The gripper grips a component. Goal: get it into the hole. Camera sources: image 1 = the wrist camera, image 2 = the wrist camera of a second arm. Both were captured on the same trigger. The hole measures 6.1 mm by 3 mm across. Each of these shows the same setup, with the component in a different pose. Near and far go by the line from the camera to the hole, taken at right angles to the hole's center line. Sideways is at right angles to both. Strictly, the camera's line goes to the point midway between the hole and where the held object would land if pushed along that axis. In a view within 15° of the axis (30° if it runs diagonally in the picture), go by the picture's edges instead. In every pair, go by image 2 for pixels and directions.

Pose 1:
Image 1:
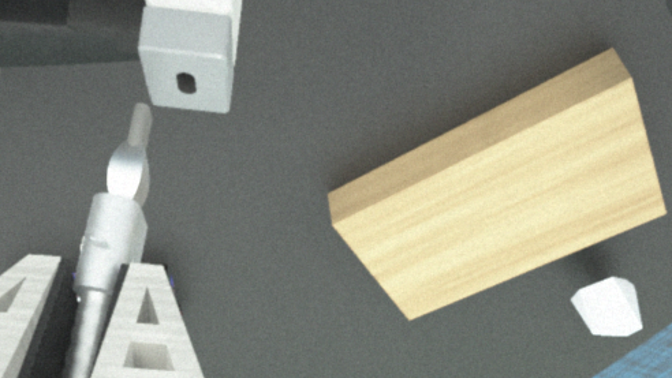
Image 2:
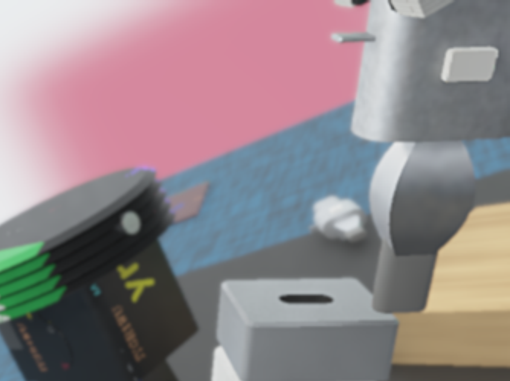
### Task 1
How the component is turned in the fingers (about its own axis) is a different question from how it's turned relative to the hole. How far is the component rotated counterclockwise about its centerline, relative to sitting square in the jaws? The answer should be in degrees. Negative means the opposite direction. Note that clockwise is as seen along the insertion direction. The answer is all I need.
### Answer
0
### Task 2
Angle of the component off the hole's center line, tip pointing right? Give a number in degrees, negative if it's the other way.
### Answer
0
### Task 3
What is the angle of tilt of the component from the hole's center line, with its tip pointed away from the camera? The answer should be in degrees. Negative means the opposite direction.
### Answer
4
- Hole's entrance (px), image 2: (306, 299)
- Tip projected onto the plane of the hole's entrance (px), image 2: (395, 324)

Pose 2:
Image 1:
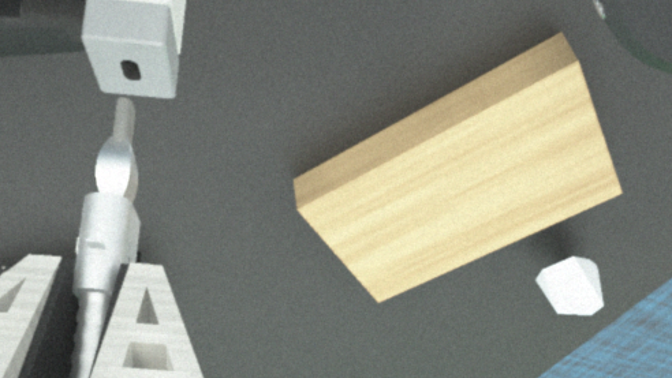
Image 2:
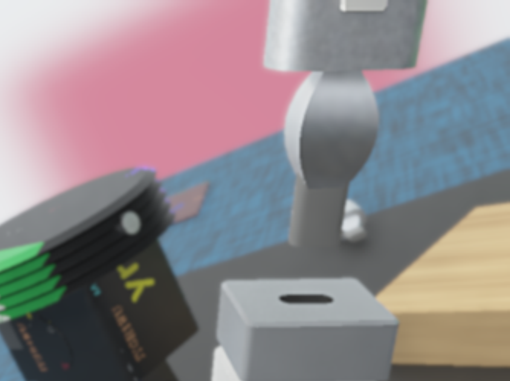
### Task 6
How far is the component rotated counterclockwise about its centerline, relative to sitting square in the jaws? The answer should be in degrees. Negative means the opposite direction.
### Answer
0
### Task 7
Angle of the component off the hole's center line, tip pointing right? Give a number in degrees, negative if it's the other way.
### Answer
0
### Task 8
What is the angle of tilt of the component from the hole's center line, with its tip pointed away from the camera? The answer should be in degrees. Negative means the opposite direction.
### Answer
0
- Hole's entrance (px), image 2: (306, 299)
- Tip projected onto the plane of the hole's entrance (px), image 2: (306, 299)
